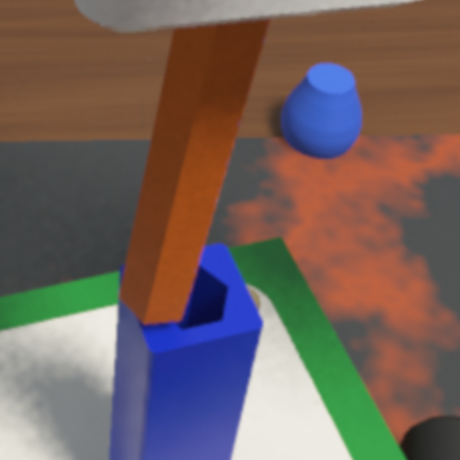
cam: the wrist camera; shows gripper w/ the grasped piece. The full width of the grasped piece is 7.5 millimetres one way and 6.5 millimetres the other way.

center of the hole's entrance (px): (189, 295)
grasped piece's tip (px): (155, 294)
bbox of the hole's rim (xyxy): [150, 263, 228, 329]
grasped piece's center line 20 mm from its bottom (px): (188, 160)
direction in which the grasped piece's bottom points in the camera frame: [-0.08, 0.74, 0.66]
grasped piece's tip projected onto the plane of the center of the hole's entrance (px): (153, 311)
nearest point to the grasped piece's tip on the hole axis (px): (192, 277)
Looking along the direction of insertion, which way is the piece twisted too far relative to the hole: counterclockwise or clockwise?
clockwise
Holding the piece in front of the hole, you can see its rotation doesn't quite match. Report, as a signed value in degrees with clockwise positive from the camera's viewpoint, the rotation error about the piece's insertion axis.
+5.7 degrees
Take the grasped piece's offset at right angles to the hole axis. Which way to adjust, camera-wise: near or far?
Far.
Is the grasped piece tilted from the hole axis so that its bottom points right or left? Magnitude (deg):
5.0° left
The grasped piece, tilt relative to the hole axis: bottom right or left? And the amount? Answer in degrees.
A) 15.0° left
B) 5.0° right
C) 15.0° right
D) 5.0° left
D
